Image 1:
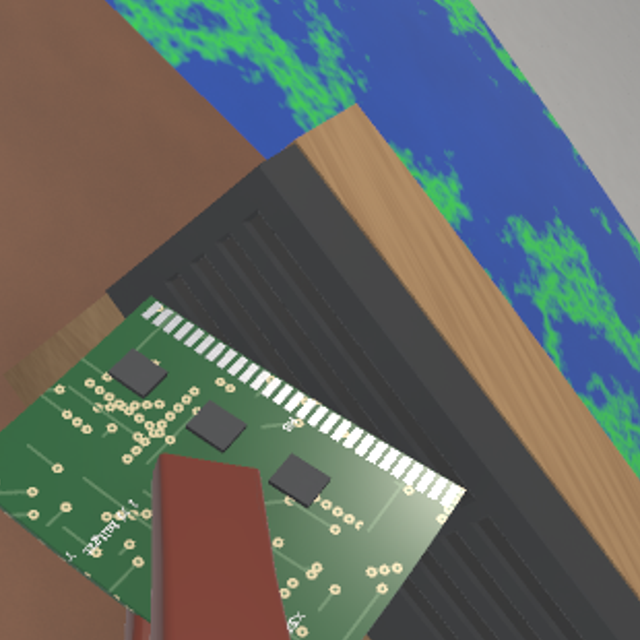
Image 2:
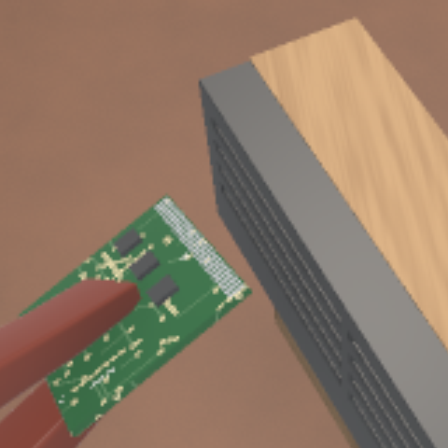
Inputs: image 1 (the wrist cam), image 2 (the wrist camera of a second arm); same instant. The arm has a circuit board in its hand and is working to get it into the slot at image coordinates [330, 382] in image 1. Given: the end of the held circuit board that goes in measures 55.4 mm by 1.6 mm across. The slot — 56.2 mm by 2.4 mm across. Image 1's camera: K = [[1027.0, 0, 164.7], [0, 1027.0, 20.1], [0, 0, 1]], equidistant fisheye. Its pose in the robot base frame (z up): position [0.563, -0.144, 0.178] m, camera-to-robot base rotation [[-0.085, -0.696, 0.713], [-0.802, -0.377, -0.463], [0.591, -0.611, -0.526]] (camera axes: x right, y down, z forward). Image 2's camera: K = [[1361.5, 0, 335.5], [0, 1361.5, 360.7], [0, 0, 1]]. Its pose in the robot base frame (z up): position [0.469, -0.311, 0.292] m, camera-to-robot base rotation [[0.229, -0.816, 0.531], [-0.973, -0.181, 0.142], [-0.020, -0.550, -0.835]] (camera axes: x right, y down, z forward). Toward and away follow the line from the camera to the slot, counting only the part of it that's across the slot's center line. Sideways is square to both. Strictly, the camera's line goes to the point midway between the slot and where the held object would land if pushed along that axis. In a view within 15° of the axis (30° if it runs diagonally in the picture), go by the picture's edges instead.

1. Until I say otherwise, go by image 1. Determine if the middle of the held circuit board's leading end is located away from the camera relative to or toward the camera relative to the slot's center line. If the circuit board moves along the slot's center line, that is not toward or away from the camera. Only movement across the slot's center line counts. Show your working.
Image 1: leading end at (300, 393), slot at (330, 382)
Image 2: leading end at (206, 238), slot at (274, 239)
Let g be the gap along the axis, d the offset away from image 1's camera, and s the offset to the right in image 1
s ≈ -2.0 mm
In image 1 it looks 4.1 mm out along the axis: 0.62 g + 0.79 d + 0.01 s = 4.1
In image 2 it looks 12.3 mm out along the axis: 0.97 g + 0.15 d - 0.17 s = 12.3
Solving: g = 13.1 mm, d = -5.1 mm
=> Toward
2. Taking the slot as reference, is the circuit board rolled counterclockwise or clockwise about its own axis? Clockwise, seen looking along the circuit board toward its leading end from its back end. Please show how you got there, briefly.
Across its leading end, its midline runs from (155, 300) to (460, 489)
Matched to the slot, that would run from (175, 257) to (418, 518)
So it's rolled about 29° counterclockwise
=> Counterclockwise
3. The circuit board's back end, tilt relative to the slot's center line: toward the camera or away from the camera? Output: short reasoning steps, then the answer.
If it were straight, the circuit board would be seen about 40° from end-on
It's seen about 59° from end-on
Its back end leans 59 - 40 = 19° away from the camera, so its leading end points toward the camera
=> Away
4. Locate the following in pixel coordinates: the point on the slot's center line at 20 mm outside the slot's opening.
(269, 444)
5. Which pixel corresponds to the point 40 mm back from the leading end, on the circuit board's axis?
(119, 593)
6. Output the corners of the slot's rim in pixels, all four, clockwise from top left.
(220, 244), (229, 237), (438, 513), (427, 518)
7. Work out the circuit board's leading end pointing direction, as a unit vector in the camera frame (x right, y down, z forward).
[0.63, -0.45, 0.64]
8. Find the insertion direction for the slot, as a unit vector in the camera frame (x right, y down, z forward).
[0.56, -0.16, 0.82]
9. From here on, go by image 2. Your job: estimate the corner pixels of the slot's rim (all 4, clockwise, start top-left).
(215, 142), (338, 338), (339, 345), (216, 150)
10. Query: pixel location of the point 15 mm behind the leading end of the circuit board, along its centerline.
(146, 287)
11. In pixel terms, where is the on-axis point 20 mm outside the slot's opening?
(182, 277)
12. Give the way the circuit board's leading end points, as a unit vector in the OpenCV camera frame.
[0.77, -0.64, 0.03]
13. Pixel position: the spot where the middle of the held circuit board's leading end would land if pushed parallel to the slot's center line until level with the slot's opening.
(266, 214)
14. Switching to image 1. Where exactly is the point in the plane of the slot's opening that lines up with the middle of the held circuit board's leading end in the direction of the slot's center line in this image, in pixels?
(338, 354)
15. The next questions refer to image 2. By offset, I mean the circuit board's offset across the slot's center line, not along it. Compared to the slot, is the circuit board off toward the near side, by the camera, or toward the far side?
Toward the near side, 1.8 mm.
